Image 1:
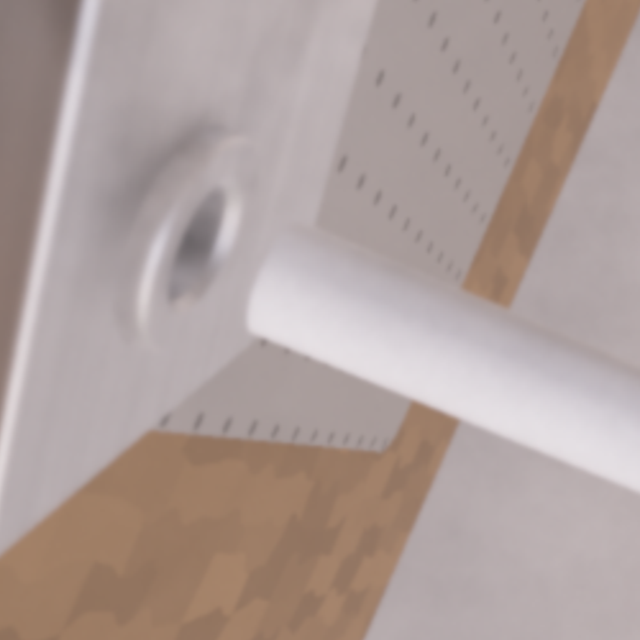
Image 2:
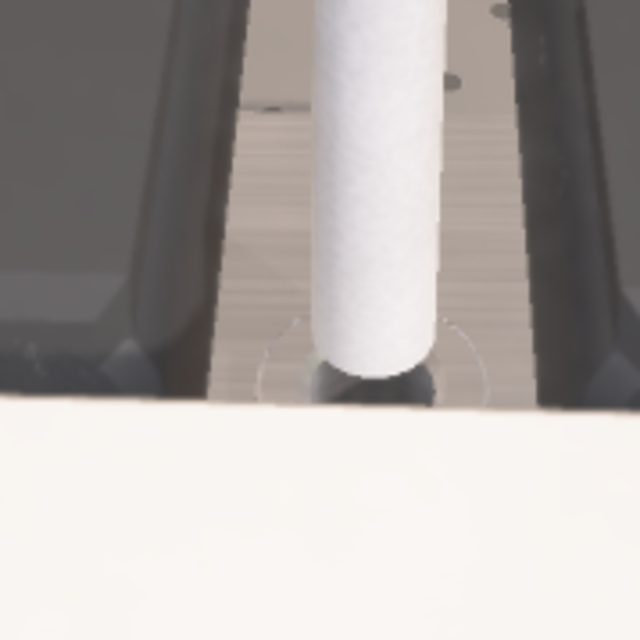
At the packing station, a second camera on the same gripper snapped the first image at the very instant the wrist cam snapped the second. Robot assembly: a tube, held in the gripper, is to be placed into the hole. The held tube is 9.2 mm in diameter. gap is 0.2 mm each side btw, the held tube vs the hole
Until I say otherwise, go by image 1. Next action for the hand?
It's lined up and straight, so slide it straight in.
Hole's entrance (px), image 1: [205, 246]
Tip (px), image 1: [277, 276]
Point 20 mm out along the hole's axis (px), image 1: [457, 352]
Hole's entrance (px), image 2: [372, 382]
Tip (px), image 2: [373, 328]
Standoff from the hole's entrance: 5.6 mm
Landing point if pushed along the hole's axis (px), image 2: [372, 383]
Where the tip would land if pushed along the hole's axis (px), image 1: [205, 246]
